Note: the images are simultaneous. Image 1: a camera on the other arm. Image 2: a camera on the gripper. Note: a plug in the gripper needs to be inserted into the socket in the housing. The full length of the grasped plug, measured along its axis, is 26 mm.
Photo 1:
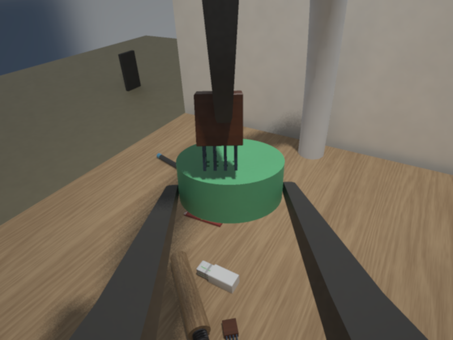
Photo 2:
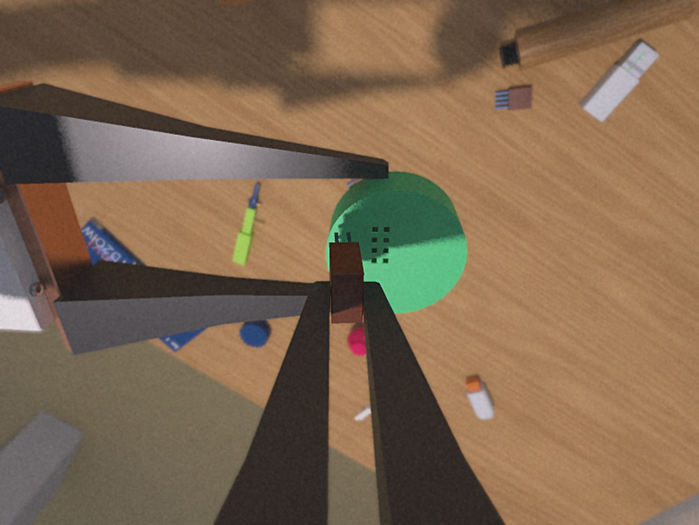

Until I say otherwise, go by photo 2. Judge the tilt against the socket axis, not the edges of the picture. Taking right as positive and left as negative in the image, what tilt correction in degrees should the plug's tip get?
6.2°
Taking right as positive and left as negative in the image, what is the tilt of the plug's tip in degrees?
-6.2°
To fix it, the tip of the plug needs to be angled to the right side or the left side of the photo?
It needs to be angled to the right side.
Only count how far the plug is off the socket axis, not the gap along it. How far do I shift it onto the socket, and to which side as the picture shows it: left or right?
11.2 mm to the right
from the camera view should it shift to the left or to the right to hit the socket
to the right
